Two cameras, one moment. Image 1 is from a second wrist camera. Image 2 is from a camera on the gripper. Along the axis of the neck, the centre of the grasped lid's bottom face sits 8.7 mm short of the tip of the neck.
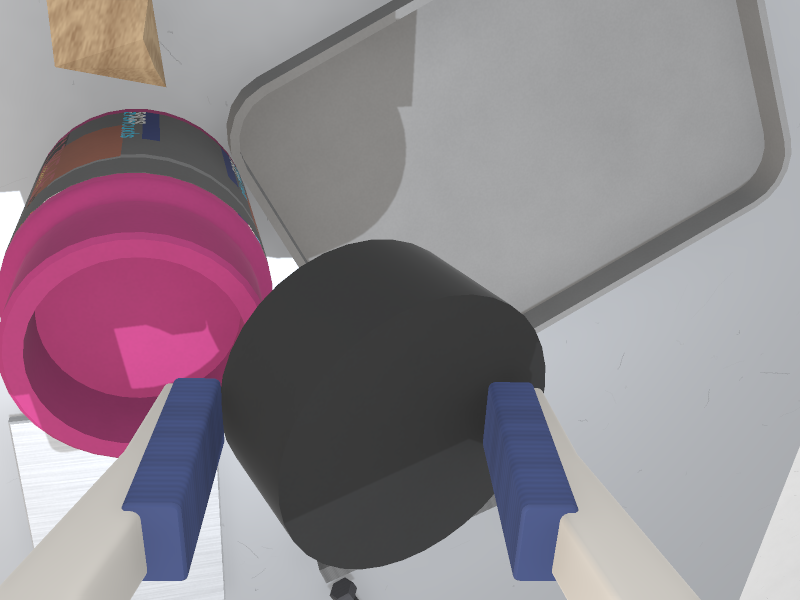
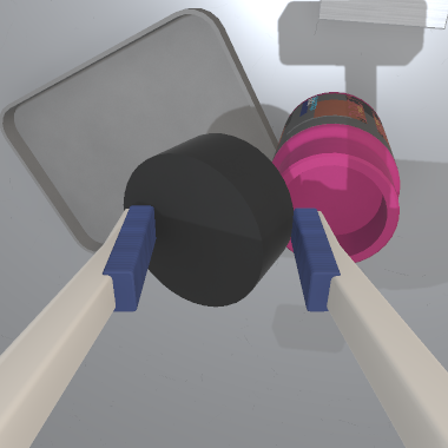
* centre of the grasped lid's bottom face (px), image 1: (353, 370)
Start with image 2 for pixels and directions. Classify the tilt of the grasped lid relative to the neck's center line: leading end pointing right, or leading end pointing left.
right
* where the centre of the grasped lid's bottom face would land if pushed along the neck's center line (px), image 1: (344, 349)
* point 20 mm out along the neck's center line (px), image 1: (138, 411)
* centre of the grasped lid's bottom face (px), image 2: (226, 203)
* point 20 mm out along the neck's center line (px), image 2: (331, 241)
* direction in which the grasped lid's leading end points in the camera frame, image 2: [0.47, -0.32, 0.82]
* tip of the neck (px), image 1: (140, 355)
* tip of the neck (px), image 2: (331, 213)
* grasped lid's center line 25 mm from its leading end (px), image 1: (421, 436)
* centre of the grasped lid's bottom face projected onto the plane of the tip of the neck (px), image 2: (230, 193)
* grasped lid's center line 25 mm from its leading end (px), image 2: (189, 232)
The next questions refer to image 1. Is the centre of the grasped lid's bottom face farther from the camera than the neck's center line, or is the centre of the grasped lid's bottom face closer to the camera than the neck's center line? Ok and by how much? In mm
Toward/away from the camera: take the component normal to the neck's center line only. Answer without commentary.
farther, 8.5 mm
